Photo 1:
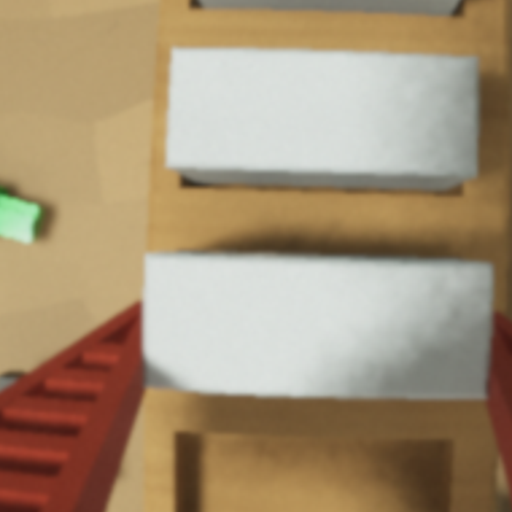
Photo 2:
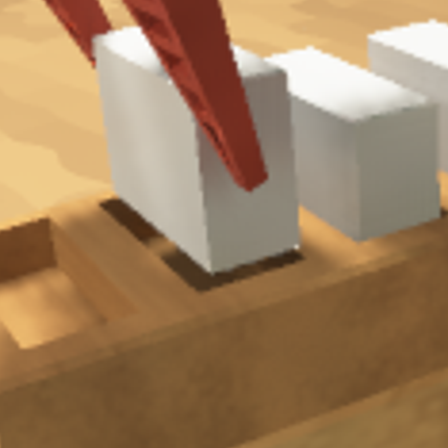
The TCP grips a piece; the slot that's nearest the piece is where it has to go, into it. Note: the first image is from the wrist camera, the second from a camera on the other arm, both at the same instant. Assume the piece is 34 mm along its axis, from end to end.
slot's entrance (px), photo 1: (317, 316)
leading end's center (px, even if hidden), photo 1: (318, 307)
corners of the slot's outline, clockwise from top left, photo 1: (176, 249), (461, 257), (457, 380), (173, 372)
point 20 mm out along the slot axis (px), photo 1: (316, 329)
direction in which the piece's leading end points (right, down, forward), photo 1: [-0.01, 0.06, 1.00]
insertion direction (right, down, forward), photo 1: [-0.01, 0.06, 1.00]
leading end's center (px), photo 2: (201, 219)
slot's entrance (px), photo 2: (194, 228)
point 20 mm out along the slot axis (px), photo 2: (182, 130)
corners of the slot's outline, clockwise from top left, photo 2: (96, 202), (190, 176), (307, 259), (198, 293)
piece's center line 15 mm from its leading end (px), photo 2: (193, 146)
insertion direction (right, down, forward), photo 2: [0.08, 0.87, 0.48]
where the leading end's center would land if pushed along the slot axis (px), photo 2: (202, 226)
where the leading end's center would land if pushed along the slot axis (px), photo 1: (318, 307)
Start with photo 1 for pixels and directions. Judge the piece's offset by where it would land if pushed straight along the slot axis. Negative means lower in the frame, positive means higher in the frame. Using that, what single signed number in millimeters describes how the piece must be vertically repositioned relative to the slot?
-2 mm
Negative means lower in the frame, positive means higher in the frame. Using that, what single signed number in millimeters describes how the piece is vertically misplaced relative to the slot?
+2 mm
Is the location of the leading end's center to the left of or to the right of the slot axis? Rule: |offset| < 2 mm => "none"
none
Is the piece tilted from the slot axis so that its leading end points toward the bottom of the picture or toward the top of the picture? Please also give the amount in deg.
0°
